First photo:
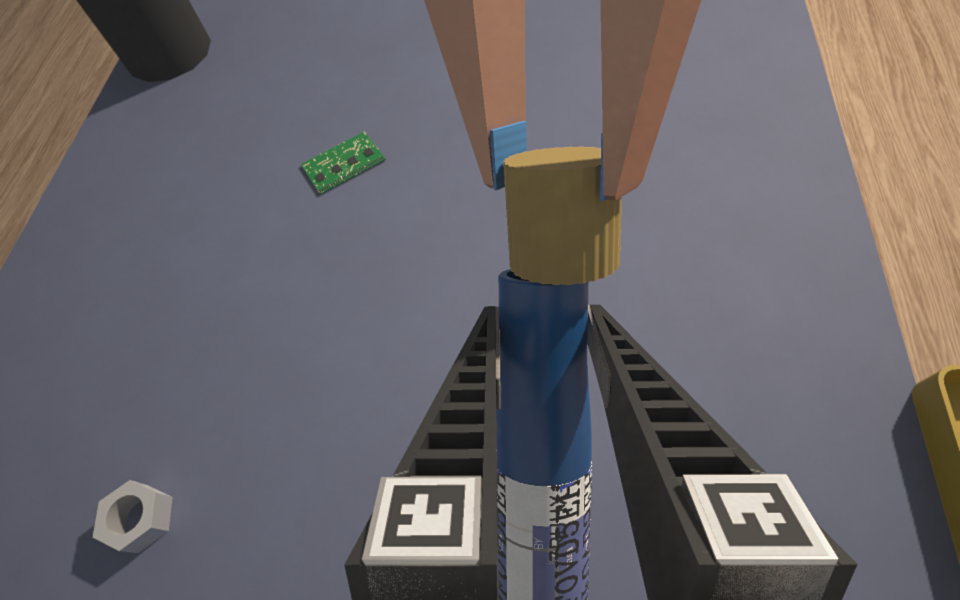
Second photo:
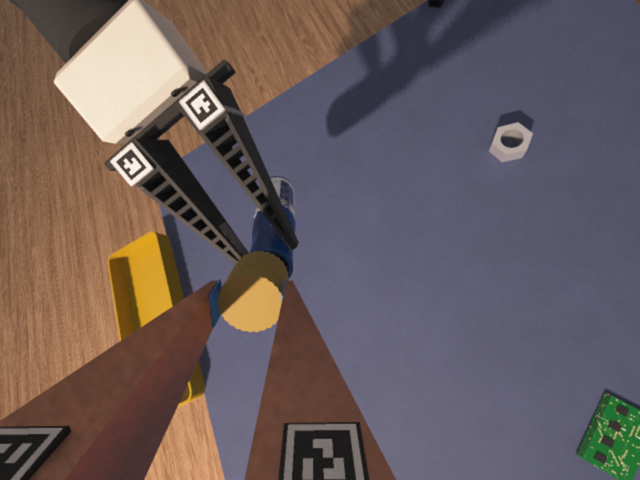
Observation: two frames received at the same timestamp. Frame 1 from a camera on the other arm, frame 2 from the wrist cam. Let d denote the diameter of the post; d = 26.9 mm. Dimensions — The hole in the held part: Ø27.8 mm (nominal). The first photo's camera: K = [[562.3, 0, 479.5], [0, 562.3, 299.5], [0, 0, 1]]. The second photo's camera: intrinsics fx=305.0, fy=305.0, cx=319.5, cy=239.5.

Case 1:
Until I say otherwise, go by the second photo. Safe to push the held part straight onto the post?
No. Tilt the held part's rear end 5° right and 9° farther from the camera, pivoting on its leading end. Shift the held part 5 mm right and 4 mm closer to the camera. Then slide it straight on.
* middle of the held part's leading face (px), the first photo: [563, 263]
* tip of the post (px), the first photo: [543, 273]
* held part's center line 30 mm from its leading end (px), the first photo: [562, 160]
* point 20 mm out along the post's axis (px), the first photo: [543, 206]
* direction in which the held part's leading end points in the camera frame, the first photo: [0.08, 0.91, 0.41]
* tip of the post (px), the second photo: [270, 269]
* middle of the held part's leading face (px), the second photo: [260, 276]
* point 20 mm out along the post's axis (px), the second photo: [268, 290]
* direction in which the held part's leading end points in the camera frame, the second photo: [-0.02, -0.32, 0.95]
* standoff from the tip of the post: 3 mm
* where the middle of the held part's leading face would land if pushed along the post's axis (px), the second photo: [261, 273]
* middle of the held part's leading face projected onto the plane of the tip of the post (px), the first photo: [563, 274]
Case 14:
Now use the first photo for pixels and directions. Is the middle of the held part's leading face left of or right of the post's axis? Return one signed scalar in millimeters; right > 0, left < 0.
6
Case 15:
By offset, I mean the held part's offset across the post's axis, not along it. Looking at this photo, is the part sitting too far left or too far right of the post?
It's sitting too far right.
